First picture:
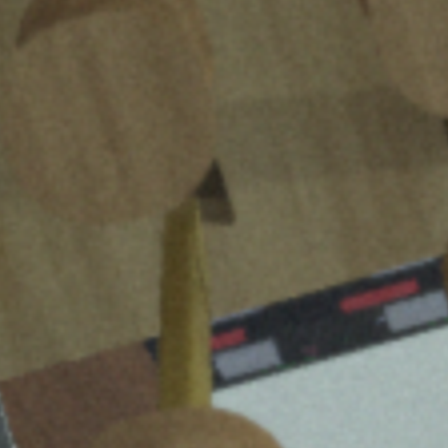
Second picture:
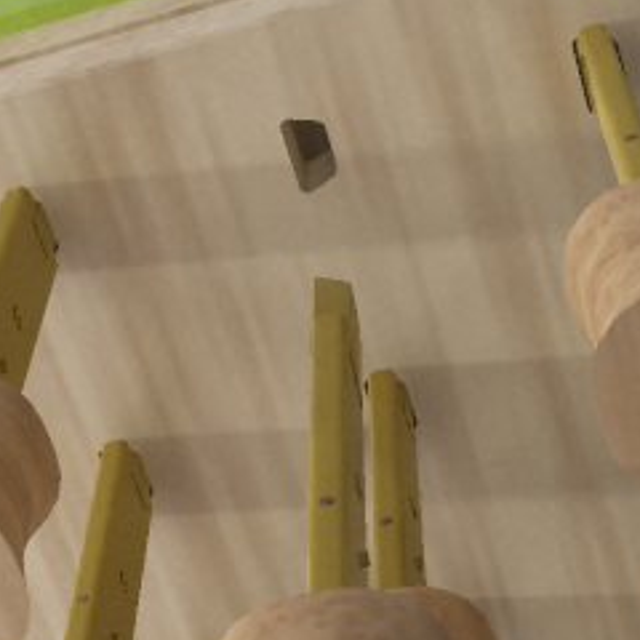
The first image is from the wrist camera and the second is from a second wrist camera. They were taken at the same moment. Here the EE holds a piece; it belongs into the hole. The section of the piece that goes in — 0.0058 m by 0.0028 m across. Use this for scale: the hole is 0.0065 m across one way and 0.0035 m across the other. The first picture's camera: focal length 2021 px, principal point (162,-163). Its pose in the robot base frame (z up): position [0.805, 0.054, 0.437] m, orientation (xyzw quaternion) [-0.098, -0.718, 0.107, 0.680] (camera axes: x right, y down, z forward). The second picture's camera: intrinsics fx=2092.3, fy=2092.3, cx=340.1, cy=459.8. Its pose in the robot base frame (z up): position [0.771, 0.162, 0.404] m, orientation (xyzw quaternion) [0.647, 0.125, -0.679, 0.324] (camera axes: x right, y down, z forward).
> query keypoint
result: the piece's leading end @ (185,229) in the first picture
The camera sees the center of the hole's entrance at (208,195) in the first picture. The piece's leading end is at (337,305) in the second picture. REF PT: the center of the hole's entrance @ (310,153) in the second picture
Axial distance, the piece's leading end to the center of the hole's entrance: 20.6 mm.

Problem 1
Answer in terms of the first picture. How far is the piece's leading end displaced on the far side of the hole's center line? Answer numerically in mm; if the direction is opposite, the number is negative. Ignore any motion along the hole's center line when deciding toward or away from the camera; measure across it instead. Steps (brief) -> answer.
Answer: The first picture: tip at (185,229), hole at (208,195)
The second picture: tip at (337,305), hole at (310,153)
Let g be the gap along the axis, d the offset away from the first picture's camera, and s the offset to the right in the first picture
s ≈ -2.0 mm
In the first picture it looks 2.7 mm out along the axis: 0.31 g + 0.95 d + 0.02 s = 2.7
In the second picture it looks 10.8 mm out along the axis: 0.35 g - 0.94 d + 0.04 s = 10.8
Solving: g = 20.7 mm, d = -3.9 mm
=> -3.9
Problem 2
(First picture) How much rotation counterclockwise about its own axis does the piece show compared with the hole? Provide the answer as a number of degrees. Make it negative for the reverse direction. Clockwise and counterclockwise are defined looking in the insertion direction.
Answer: -6
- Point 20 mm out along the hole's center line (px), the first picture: (211,274)
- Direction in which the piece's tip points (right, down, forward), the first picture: [0.01, -0.14, 0.99]
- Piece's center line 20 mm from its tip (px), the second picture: (337,436)
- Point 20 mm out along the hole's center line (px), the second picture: (308,251)
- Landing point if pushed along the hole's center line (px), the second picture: (336,199)
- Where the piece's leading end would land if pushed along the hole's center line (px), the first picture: (185,153)
